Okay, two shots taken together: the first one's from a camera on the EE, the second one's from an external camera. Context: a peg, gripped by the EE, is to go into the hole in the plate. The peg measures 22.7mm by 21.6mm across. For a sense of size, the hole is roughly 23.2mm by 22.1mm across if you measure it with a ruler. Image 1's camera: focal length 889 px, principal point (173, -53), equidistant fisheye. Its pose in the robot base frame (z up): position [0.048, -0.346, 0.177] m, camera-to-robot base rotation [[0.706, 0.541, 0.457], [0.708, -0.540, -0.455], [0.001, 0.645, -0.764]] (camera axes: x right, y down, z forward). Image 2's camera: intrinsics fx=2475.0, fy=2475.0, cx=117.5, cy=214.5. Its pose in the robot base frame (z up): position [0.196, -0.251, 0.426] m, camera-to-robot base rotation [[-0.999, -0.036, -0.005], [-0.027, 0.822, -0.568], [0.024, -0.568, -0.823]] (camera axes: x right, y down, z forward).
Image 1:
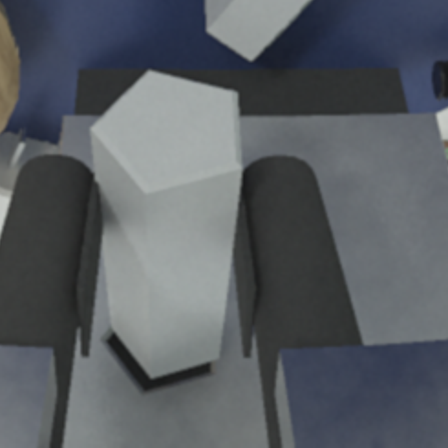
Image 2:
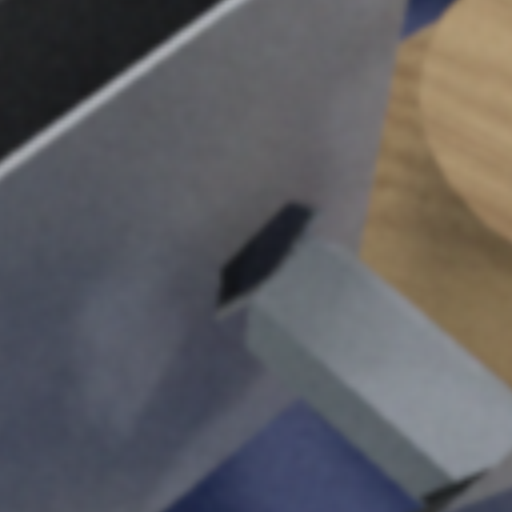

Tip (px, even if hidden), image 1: (170, 329)
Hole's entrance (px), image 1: (163, 340)
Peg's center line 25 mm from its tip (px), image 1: (171, 271)
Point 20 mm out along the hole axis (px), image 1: (163, 297)
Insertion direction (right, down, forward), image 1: [-0.01, 0.76, 0.64]
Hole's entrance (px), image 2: (266, 257)
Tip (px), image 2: (288, 285)
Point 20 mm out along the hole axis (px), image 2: (356, 336)
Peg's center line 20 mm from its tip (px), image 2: (379, 365)
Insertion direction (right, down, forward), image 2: [-0.68, -0.61, 0.40]
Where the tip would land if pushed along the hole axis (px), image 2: (260, 260)
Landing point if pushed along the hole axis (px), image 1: (170, 342)
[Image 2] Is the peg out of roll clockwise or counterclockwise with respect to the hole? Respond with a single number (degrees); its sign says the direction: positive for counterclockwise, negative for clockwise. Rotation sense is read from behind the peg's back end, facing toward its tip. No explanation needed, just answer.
0
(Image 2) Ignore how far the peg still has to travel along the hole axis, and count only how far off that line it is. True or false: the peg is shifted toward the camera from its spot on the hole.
True
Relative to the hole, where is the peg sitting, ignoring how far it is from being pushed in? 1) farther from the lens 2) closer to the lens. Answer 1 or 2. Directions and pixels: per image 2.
2
